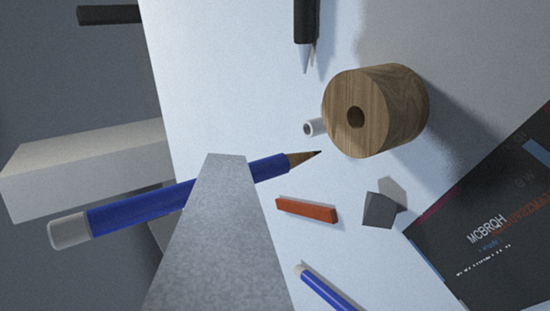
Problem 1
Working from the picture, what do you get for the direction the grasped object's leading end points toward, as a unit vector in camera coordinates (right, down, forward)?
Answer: [0.84, -0.25, 0.48]
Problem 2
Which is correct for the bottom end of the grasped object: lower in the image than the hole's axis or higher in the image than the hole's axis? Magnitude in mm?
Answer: 10.9 mm lower
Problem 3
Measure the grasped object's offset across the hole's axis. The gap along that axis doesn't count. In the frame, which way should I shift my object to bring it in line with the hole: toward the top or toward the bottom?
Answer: top
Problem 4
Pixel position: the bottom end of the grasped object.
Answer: (321, 151)
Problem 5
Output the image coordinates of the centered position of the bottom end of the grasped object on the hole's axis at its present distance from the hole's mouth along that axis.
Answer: (341, 121)
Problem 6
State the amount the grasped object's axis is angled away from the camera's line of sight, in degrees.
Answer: 53
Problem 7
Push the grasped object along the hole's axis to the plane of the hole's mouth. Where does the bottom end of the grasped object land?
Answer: (334, 147)
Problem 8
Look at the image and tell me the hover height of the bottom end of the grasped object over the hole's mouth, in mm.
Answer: 8.8
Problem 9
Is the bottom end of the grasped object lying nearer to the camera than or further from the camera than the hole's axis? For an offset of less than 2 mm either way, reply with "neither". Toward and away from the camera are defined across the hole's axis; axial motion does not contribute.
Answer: further
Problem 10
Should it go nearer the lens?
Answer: Yes
